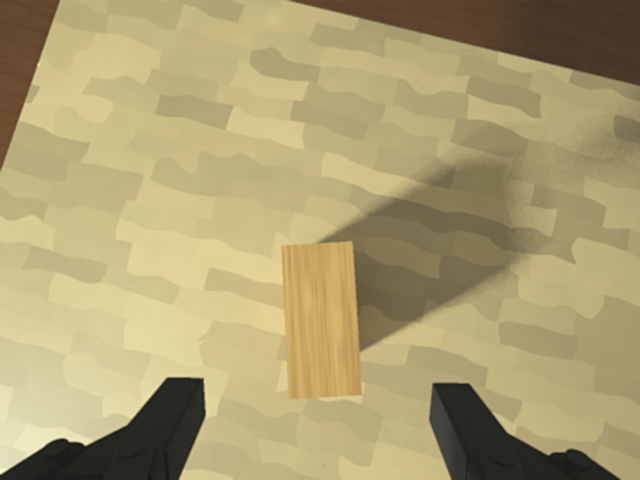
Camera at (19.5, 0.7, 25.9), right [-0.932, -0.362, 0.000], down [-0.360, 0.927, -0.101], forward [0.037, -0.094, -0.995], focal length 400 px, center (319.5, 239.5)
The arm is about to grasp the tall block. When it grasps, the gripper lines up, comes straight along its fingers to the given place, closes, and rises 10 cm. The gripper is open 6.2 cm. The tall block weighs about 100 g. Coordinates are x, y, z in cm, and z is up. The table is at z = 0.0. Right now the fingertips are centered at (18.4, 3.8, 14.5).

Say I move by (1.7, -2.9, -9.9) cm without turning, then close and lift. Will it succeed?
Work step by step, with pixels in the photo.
Open fingertips: (250, 277) and (367, 280)
Their height above the table: 4.6 cm
Way in: clear.
The fingers overlap it by 4.1 cm from their tips.
Width at the pads: 3.3 cm
Once gripped, the pads press on it about 5° from head-on.
Weight: about 100 g
Center of mass: (320, 311)
The pads can hold that.
Answer: Yes.

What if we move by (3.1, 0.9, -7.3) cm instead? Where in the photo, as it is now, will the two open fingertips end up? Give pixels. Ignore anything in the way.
(180, 344) and (315, 347)

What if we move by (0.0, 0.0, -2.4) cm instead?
(225, 376) and (411, 380)

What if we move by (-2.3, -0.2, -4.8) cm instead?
(296, 377) and (453, 380)

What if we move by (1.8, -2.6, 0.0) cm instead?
(183, 283) and (402, 287)
